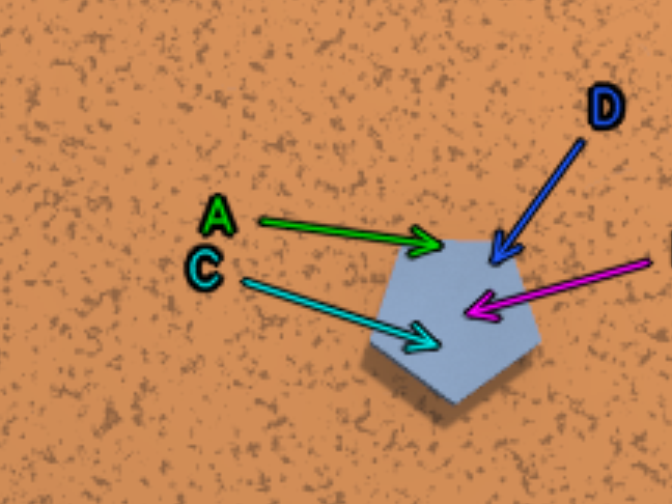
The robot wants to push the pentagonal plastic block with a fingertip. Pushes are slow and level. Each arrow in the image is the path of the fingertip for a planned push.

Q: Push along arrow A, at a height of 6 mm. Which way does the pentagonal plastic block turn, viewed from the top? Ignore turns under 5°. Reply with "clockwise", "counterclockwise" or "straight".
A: clockwise
